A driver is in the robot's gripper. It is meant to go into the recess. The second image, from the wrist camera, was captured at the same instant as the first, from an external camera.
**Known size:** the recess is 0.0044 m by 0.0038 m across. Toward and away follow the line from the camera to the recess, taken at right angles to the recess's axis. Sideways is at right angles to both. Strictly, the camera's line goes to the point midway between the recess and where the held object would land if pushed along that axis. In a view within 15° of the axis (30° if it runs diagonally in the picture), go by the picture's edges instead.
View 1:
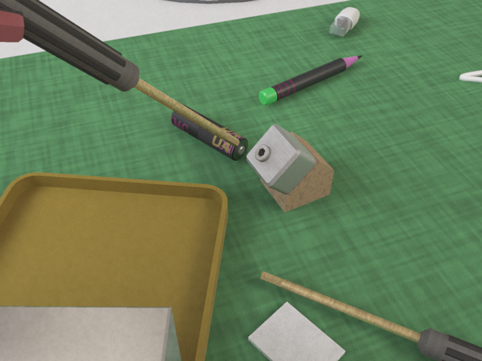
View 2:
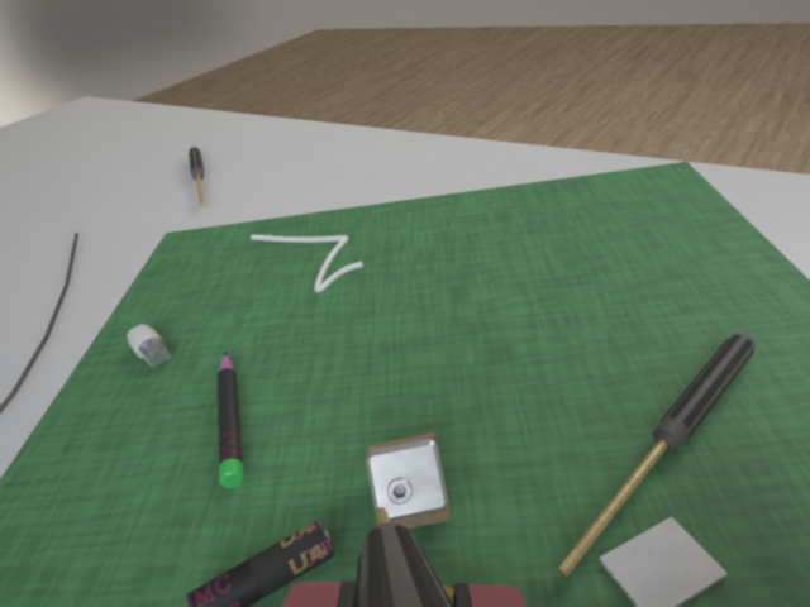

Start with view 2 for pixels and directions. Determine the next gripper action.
Tilt the driver's tail end 4.4° left and 4.6° down in the image, pivoting on its tip. Twist it 12.0° counterclockwise, as seen from its tail end. Shift the driver 6 mm right and 5 mm up in the image. Then push it straight in.
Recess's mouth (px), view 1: (261, 152)
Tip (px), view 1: (236, 142)
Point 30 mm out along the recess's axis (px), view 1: (221, 130)
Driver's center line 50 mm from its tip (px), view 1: (168, 102)
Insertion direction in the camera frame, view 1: [0.62, 0.28, 0.73]
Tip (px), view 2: (380, 512)
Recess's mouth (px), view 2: (399, 491)
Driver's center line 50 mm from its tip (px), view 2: (385, 534)
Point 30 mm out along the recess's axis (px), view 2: (397, 507)
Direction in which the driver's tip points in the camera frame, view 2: [-0.06, 0.25, 0.97]
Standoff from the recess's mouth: 11 mm
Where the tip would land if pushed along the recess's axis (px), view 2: (382, 506)
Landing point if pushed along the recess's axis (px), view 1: (250, 150)
